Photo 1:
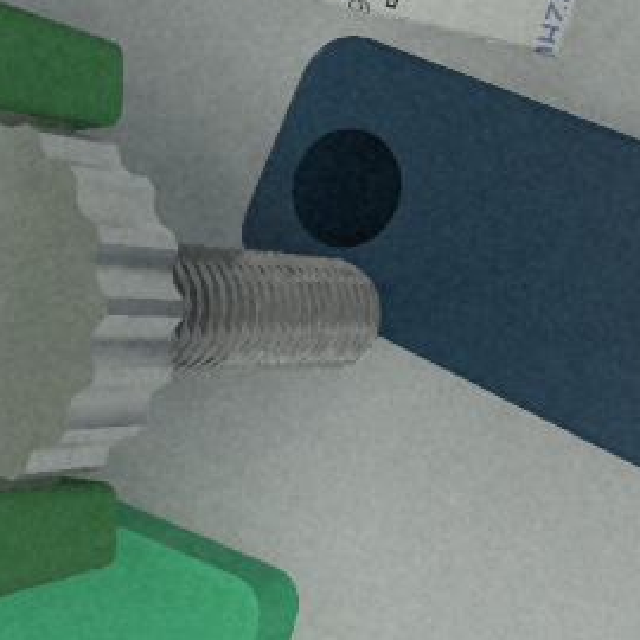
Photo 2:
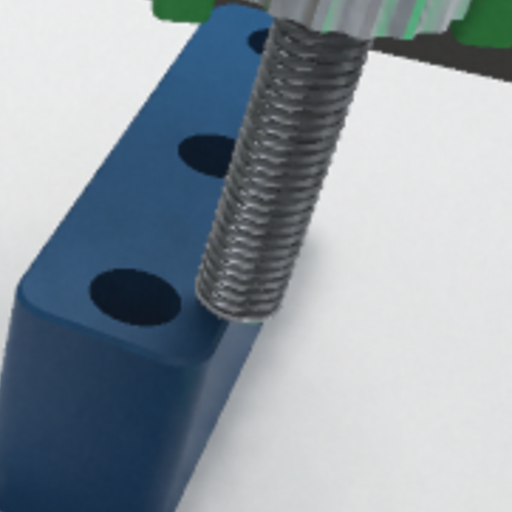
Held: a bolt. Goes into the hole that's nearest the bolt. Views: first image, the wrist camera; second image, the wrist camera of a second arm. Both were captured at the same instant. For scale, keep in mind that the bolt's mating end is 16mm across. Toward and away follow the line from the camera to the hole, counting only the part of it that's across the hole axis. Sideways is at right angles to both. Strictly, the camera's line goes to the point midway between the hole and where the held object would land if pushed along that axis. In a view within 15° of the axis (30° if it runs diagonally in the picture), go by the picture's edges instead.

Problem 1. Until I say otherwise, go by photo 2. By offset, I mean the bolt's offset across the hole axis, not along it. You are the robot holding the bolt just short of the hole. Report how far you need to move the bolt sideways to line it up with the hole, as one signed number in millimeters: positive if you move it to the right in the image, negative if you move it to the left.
-17 mm
